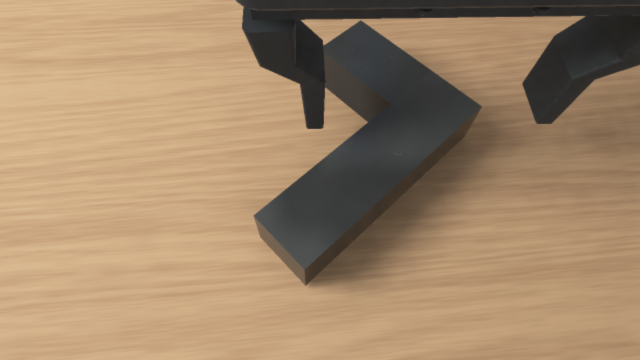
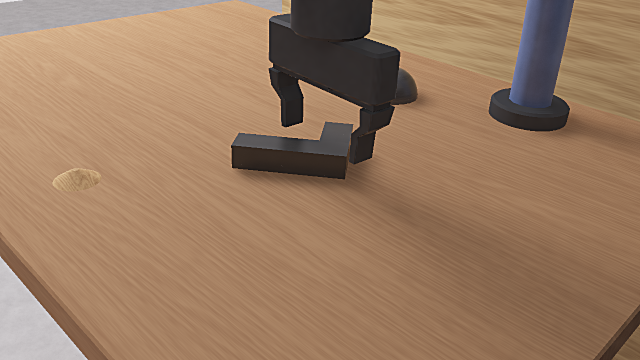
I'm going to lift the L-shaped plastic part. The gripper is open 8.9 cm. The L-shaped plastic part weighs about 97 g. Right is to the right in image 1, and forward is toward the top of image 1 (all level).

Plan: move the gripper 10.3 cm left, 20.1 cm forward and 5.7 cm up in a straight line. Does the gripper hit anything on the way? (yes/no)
no
